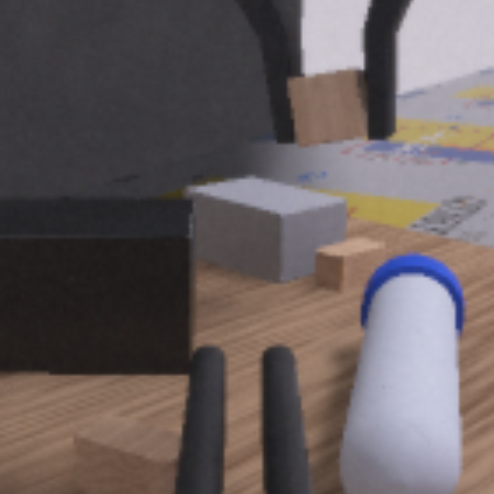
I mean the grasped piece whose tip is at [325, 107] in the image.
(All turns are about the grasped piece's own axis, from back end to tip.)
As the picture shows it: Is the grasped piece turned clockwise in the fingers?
No

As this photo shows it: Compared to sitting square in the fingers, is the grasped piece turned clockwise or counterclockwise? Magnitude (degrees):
6° counterclockwise
